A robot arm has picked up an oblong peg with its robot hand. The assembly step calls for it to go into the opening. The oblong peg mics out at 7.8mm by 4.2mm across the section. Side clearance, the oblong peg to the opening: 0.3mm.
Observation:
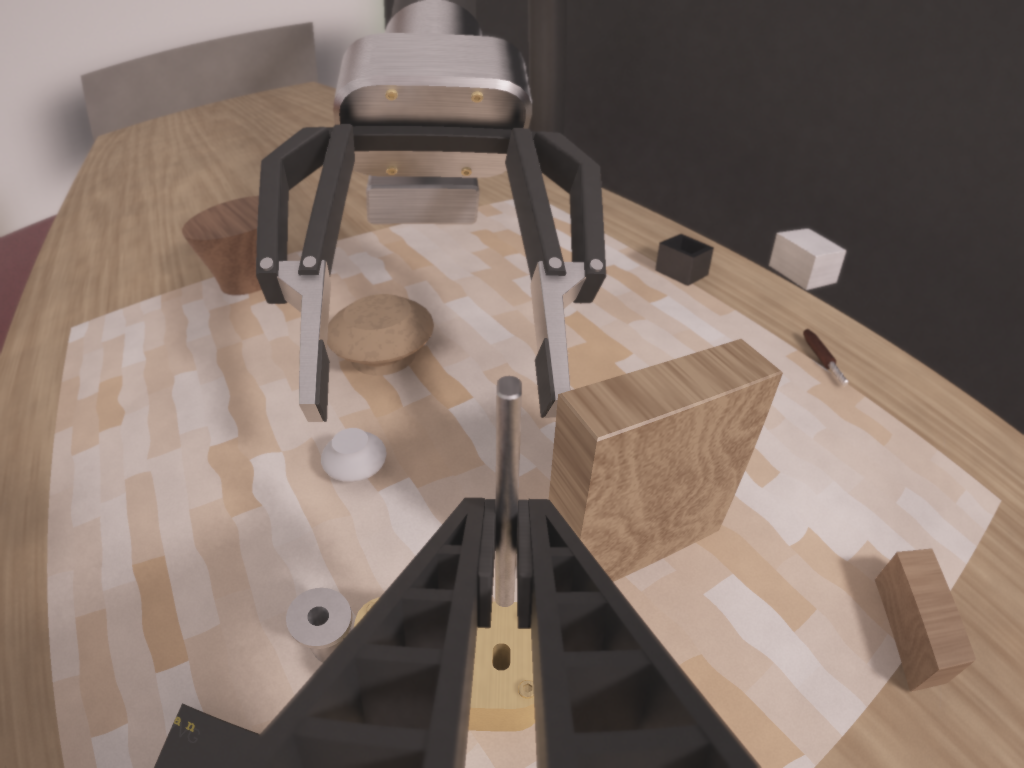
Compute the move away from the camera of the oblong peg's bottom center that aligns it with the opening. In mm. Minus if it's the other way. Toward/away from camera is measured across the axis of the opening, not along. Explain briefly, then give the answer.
Bottom at (504, 594), opening at (501, 656)
Gap along the axis ≈ 34.1 mm
Pushed straight in, it lands at (504, 655)
Its miss has a component of 1.0 px further from the camera
Scale that way ≈ 3.25 px/mm
Offset = 1.0 / 3.25 = 0.3 mm
Final answer: -0.3

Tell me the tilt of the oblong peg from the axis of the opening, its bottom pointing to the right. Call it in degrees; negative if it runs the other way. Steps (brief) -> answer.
Bottom at (504, 594)
50 mm back along its center line: (508, 402)
If it were straight, that would be at (506, 433)
The difference has a component of 2.0 px to the right
At about 6.12 px/mm, that's 2.0 / 6.12 = 0.3 mm
Its top leans asin(0.3 / 50) = 0° that way
Final answer: 0

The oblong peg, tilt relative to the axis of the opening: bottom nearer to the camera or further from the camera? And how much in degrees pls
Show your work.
Bottom at (504, 594)
50 mm back along its center line: (508, 402)
If it were straight, that would be at (506, 433)
The difference has a component of 34.8 px further from the camera
At about 4.09 px/mm, that's 34.8 / 4.09 = 8.5 mm
Its top leans asin(8.5 / 50) = 10° that way, so its bottom points nearer to the camera
Final answer: nearer, 10 deg

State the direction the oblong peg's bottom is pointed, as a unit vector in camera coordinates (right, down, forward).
[-0.02, 0.88, 0.48]

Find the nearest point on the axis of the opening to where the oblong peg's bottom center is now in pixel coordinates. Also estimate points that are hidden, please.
(501, 596)

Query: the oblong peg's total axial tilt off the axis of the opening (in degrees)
10 deg
